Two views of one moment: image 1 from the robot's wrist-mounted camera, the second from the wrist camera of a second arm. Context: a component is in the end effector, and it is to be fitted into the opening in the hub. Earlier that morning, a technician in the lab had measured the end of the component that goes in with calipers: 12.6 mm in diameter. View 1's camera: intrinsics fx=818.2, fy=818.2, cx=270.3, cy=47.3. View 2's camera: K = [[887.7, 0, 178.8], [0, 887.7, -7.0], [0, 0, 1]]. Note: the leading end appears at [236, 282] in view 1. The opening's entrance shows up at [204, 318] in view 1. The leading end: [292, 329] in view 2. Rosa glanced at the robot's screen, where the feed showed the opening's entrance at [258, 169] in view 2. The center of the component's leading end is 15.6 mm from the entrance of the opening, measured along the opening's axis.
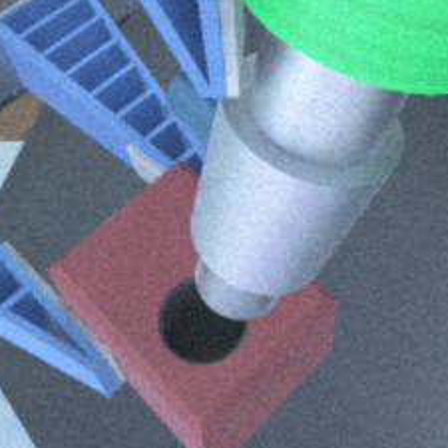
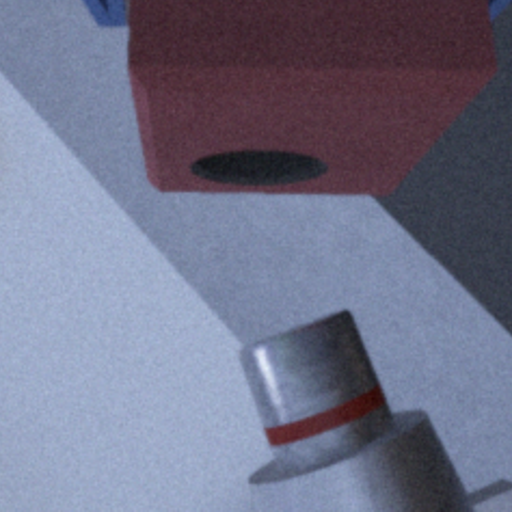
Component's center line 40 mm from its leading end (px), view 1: [327, 83]
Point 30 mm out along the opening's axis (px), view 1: [186, 232]
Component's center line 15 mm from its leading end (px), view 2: [351, 483]
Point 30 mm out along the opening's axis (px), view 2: [264, 489]
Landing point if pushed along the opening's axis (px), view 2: [287, 180]
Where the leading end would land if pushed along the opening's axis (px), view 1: [241, 323]
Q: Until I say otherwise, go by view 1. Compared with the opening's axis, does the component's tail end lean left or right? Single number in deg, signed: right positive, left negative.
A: 19
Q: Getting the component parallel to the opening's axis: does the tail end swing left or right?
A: Left
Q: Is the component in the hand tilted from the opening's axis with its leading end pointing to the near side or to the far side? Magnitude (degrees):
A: Near side, 9°
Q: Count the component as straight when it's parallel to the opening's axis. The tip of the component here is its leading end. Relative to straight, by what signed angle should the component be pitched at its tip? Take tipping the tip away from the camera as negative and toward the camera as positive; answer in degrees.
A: -9°
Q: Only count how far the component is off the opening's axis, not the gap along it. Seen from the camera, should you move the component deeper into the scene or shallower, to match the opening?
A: Deeper
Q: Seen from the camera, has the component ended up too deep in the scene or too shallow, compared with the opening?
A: Too shallow
